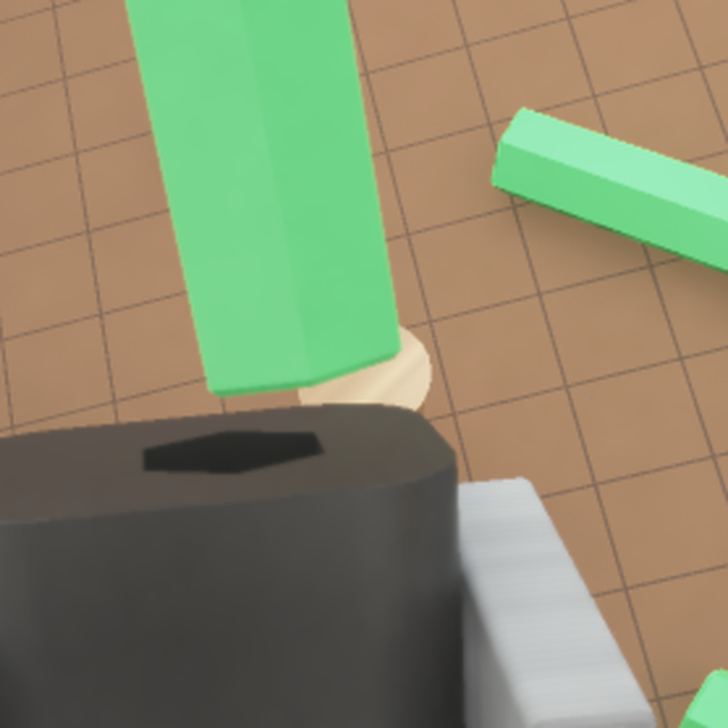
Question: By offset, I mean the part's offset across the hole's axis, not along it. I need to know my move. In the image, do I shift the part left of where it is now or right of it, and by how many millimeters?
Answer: Left of it, 6 mm

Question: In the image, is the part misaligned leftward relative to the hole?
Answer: No

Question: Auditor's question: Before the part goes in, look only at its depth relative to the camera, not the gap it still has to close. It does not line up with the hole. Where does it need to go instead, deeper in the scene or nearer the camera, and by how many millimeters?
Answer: Deeper in the scene, 7 mm

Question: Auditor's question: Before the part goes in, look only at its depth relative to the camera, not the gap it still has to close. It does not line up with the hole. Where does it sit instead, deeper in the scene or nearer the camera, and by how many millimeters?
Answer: Nearer the camera, 7 mm

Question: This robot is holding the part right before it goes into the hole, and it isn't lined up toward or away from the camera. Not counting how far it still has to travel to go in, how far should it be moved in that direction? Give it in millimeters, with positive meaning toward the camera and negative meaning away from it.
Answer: -7 mm

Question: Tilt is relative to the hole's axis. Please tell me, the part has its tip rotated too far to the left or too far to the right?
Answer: Too far to the right.

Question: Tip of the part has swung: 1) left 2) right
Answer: 2

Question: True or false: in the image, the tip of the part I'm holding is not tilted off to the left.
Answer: True
